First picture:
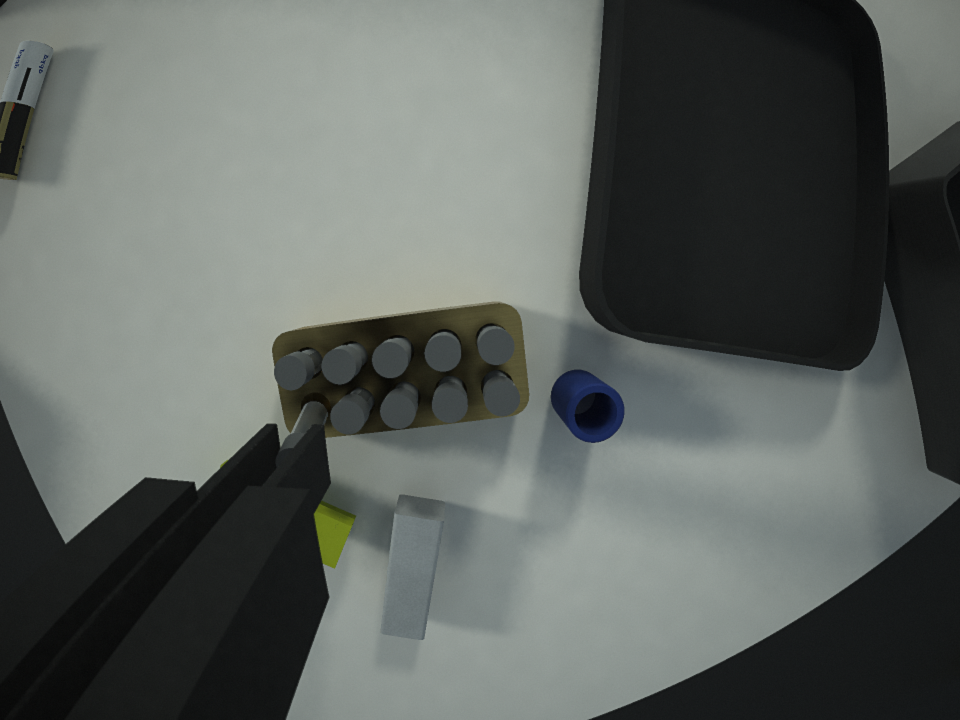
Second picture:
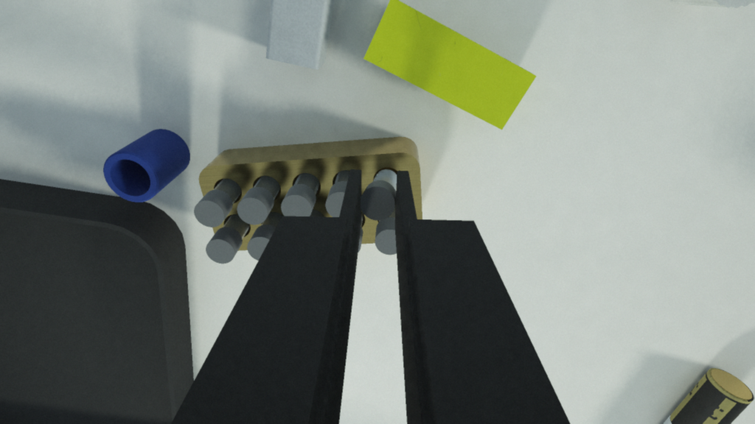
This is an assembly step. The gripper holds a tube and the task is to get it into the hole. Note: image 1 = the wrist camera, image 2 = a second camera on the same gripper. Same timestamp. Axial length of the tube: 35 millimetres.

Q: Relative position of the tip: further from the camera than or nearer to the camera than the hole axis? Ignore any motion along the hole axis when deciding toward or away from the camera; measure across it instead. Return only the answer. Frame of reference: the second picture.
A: nearer
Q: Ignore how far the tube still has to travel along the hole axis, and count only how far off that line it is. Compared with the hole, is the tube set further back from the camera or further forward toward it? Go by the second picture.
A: Further forward
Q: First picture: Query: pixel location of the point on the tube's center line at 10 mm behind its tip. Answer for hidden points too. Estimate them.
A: (309, 424)
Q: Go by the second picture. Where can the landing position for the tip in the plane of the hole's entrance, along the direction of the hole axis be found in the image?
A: (386, 178)
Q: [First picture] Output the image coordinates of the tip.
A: (315, 412)
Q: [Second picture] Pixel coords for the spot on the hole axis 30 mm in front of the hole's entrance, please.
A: (385, 216)
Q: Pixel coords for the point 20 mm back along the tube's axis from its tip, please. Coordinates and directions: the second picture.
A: (381, 192)
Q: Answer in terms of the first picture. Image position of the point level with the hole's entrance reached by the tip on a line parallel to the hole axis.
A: (316, 410)
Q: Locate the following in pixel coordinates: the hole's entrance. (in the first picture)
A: (315, 408)
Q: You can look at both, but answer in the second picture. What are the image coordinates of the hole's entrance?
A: (387, 180)
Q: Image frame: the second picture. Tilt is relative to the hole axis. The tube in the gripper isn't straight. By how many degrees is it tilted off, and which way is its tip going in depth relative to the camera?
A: 11°, tip away from the camera
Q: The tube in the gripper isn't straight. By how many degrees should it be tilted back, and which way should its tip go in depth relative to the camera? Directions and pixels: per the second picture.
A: 11°, tip toward the camera
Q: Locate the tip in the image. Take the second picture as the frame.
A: (386, 180)
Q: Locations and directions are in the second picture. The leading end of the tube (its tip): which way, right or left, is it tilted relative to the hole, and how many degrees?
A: Right, 4°
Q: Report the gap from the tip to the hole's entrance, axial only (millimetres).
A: 2.0
